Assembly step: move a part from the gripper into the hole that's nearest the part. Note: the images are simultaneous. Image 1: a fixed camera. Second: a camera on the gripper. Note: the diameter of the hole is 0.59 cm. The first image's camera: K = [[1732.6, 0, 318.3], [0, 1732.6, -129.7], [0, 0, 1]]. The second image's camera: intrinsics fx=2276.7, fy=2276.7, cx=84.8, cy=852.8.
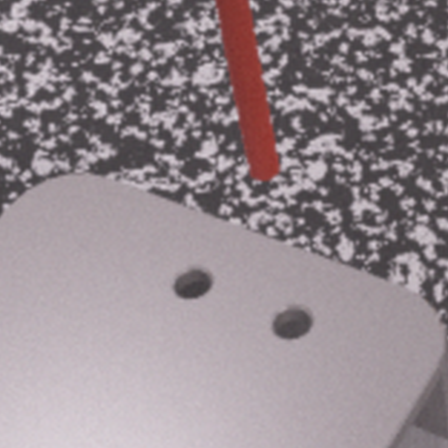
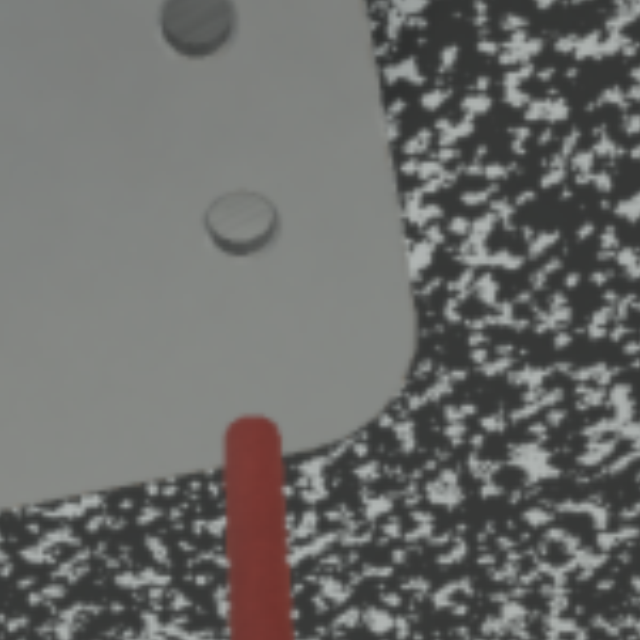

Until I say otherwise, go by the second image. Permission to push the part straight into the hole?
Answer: Yes. It's lined up and straight, so slide it straight in.
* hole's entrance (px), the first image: [291, 321]
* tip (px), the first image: [264, 170]
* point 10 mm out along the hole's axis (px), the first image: [283, 277]
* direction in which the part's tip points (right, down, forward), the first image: [0.12, 0.80, 0.58]
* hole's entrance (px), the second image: [241, 227]
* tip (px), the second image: [252, 438]
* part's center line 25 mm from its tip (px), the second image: [261, 636]
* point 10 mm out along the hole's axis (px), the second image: [244, 284]
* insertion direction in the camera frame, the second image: [0.03, -0.68, 0.73]
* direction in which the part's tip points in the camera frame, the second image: [0.03, -0.68, 0.73]
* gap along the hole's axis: 33.0 mm
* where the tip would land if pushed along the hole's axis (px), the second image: [241, 232]
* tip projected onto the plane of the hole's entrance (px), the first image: [294, 322]
